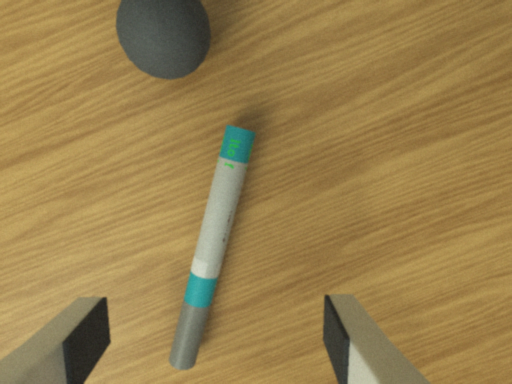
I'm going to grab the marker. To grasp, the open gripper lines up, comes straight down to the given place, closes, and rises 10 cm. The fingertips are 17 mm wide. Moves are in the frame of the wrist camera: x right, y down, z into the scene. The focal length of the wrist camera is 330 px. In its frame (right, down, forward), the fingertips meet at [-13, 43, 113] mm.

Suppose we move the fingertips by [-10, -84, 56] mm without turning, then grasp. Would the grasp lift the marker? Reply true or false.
false

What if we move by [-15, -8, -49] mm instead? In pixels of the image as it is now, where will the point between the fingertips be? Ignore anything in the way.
[110, 374]

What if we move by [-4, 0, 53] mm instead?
[221, 278]

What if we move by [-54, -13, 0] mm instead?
[58, 280]
